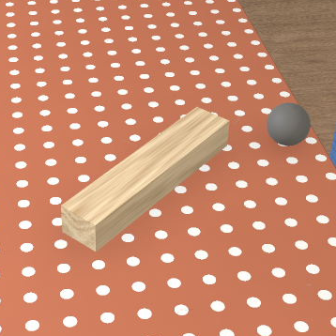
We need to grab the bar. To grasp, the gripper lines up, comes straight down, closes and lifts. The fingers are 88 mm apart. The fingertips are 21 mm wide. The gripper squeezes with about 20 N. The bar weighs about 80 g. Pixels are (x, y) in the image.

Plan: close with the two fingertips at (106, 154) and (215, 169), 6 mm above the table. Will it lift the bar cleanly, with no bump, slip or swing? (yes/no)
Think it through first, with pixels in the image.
Way in: clear.
The fingers overlap it by 19 mm from their tips.
Width at the pads: 42 mm
Once gripped, the pads press on it head-on.
Weight: about 80 g
Center of mass: (150, 173), 28 mm horizontally from the middle of where it's gripped
The pads can hold that.
Answer: yes
